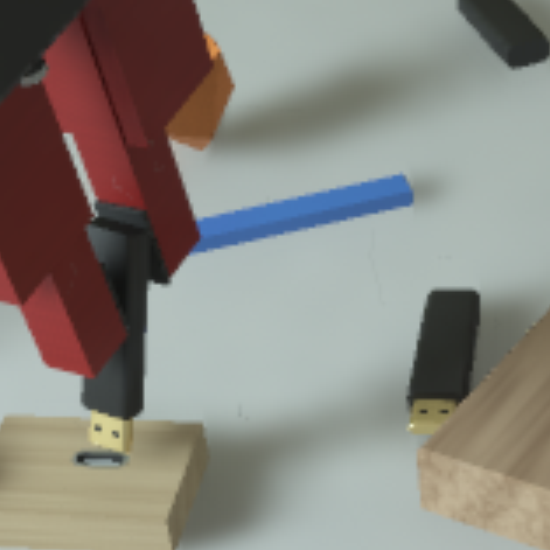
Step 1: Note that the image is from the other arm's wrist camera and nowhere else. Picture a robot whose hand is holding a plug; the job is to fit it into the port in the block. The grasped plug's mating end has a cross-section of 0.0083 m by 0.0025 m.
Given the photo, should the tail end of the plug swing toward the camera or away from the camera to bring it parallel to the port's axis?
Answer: toward
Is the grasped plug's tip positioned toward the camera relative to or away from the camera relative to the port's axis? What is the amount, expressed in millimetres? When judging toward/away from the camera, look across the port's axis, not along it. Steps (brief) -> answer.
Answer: Tip at (110, 446), port at (100, 458)
Gap along the axis ≈ 3.0 mm
Pushed straight in, it lands at (113, 460)
Its miss has a component of 4.0 px toward the camera
Scale that way ≈ 3.53 px/mm
Offset = 4.0 / 3.53 = 1.1 mm
=> 1.1 mm toward
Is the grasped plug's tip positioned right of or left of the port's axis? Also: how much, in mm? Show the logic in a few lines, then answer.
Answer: Tip at (110, 446), port at (100, 458)
Gap along the axis ≈ 3.0 mm
Pushed straight in, it lands at (113, 460)
Its miss has a component of 12.6 px right
Scale that way ≈ 5.78 px/mm
Offset = 12.6 / 5.78 = 2.2 mm
=> 2.2 mm right
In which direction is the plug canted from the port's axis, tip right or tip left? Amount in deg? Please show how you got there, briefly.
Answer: Tip at (110, 446)
30 mm back along its center line: (116, 278)
If it were straight, that would be at (77, 298)
The difference has a component of 42.6 px right
At about 6.18 px/mm, that's 42.6 / 6.18 = 6.9 mm
Its tail end leans asin(6.9 / 30) = 13° that way, so its tip points left
=> 13° left
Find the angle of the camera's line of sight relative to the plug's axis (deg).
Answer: 65
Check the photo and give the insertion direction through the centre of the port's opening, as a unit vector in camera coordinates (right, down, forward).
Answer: [0.12, 0.69, 0.72]
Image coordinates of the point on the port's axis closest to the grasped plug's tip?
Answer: (97, 445)
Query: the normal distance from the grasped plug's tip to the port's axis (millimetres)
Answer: 2.5
